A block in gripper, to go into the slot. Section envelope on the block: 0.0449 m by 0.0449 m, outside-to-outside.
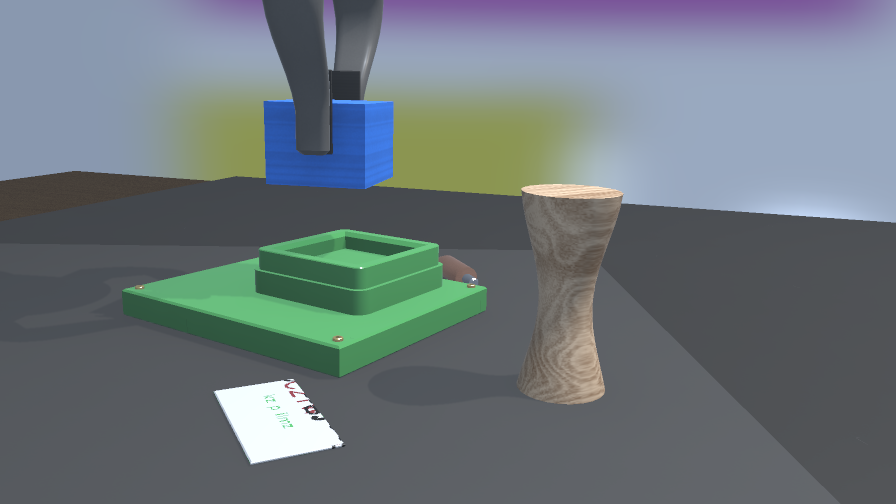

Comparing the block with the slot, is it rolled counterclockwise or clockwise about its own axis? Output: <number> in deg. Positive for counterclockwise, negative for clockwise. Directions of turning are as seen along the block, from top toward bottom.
22
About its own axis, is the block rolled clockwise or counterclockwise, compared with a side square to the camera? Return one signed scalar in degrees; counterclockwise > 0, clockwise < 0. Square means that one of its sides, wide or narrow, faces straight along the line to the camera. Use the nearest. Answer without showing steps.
-20
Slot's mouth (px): [350, 246]
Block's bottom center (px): [332, 180]
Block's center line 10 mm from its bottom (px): [332, 158]
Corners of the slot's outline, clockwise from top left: [276, 247], [345, 232], [421, 244], [357, 263]
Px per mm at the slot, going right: 2.2
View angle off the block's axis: 83 deg
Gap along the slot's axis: 29.8 mm
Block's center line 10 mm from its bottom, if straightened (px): [332, 158]
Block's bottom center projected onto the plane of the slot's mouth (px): [333, 243]
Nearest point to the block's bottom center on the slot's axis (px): [350, 182]
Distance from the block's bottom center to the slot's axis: 9.8 mm
